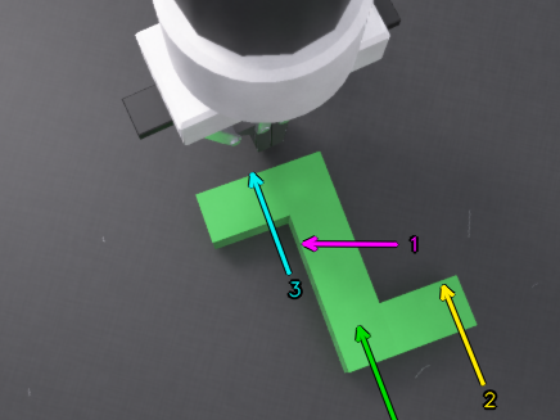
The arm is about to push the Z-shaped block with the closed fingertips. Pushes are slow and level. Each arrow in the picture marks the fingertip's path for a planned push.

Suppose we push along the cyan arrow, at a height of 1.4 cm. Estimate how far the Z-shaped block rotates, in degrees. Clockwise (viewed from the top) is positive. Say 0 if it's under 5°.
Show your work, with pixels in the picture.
The push goes from (288, 273) to (252, 174).
In the picture, it goes mostly up.
The center of mass is at (332, 261).
The push's line passes left of the center of mass.
Pushing up, left of the center of mass, turns it clockwise.
Answer: 14
